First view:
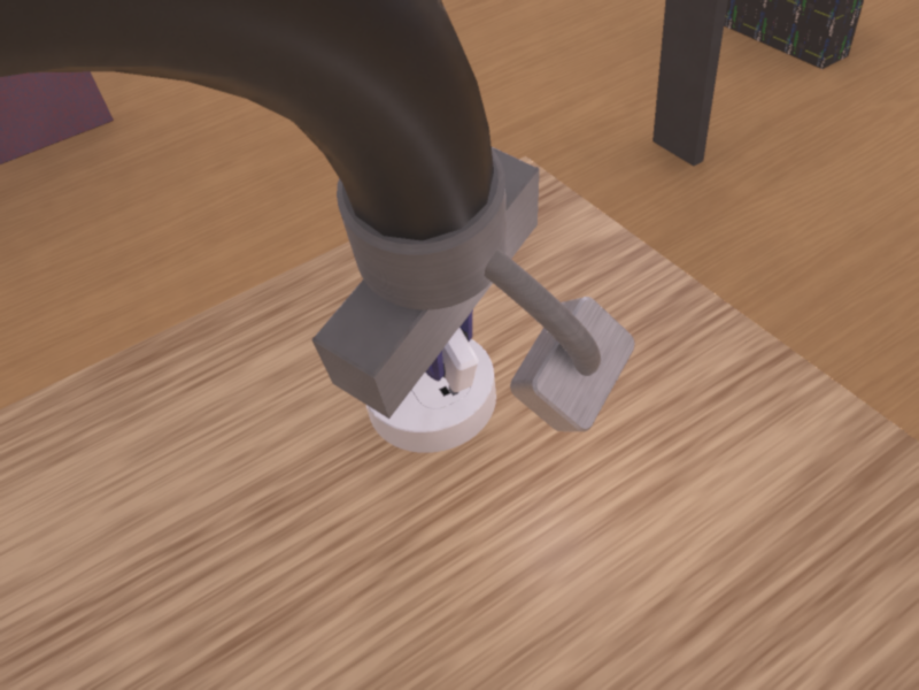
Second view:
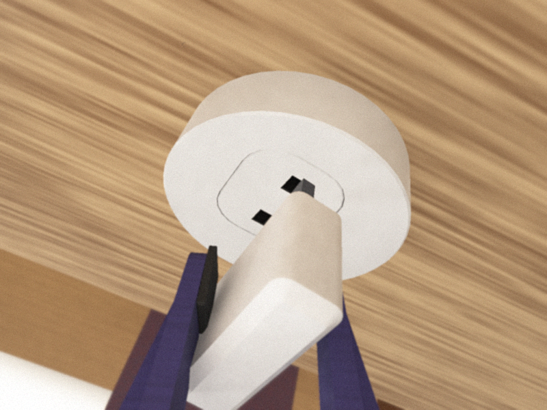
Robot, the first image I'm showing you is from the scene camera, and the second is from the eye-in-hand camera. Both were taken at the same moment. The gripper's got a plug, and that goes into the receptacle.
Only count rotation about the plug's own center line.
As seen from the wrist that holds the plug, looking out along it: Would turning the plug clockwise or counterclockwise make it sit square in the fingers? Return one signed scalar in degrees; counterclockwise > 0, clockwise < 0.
+29
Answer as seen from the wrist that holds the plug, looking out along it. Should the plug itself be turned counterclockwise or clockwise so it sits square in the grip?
Counterclockwise
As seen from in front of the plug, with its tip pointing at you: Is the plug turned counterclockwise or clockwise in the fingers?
Counterclockwise
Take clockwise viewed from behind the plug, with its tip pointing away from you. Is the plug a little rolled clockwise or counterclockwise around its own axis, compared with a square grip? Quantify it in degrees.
Clockwise, 29 degrees
